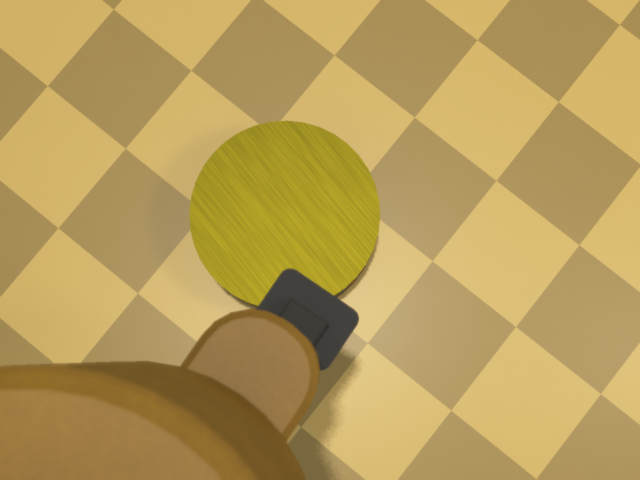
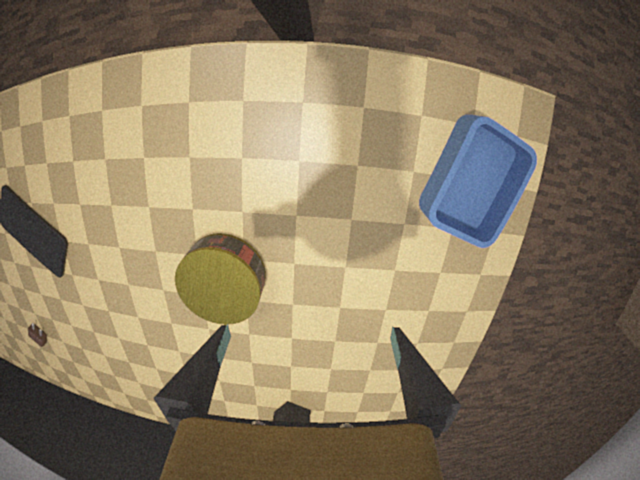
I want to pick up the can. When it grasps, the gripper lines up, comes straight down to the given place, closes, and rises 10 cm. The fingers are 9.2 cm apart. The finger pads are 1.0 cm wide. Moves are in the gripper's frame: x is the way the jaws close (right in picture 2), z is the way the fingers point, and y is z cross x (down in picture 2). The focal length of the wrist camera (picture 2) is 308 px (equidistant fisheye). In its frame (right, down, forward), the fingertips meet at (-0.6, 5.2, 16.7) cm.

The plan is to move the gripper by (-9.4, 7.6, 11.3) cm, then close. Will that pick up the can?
No

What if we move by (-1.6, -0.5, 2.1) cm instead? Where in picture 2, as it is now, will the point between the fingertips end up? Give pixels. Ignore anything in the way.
(284, 303)

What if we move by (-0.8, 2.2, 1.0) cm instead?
(298, 348)

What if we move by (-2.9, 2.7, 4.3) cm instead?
(273, 320)

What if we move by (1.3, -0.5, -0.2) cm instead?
(332, 329)

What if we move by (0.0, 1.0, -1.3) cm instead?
(308, 362)

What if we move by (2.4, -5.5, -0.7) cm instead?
(359, 253)

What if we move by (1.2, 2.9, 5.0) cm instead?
(329, 316)

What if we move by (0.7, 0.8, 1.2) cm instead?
(322, 330)
